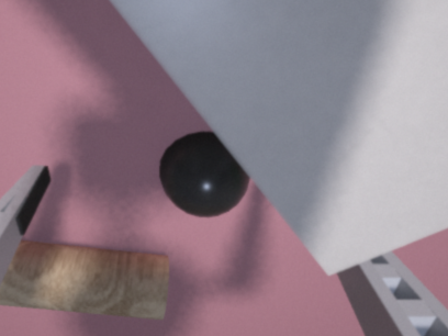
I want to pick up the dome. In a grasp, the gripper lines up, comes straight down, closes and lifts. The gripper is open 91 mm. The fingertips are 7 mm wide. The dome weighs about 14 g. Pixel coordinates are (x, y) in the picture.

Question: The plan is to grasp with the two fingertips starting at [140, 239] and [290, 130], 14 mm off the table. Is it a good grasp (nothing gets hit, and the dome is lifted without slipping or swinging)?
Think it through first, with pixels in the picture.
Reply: Way in: clear.
The fingers overlap it by 8 mm from their tips.
They meet a corner or a slope.
That's too steep for friction to hold.
Answer: No
